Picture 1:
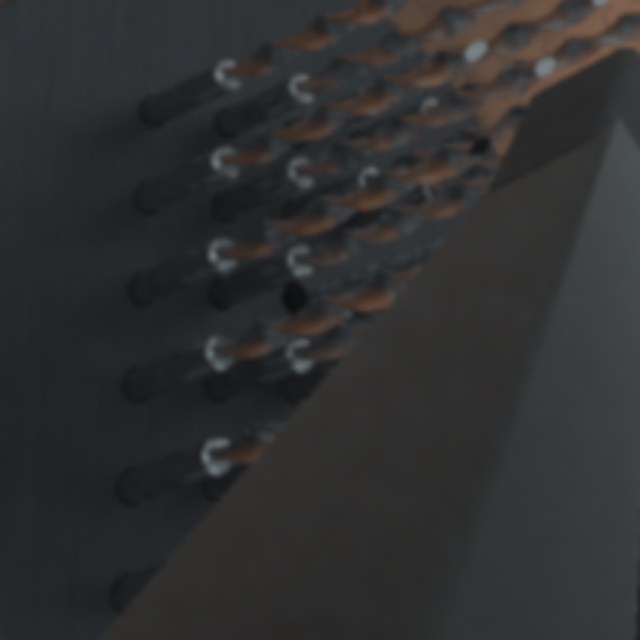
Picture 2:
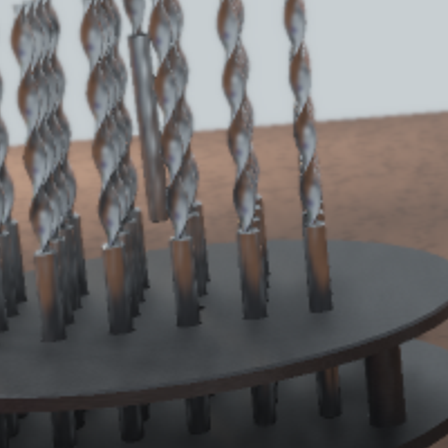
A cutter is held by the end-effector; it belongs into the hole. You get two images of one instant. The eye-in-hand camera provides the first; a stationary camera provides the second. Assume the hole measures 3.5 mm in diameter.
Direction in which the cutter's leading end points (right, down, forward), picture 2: [0.09, 0.99, 0.12]
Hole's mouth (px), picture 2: (192, 309)
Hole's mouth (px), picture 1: (294, 298)
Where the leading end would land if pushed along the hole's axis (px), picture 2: (168, 301)
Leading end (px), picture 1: (318, 301)
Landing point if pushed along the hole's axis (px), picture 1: (238, 333)
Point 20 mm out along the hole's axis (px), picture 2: (178, 168)
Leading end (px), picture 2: (160, 220)

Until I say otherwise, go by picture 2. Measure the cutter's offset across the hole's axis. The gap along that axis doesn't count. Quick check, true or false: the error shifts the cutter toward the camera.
False

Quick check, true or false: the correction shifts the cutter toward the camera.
True
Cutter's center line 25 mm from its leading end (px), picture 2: (139, 47)
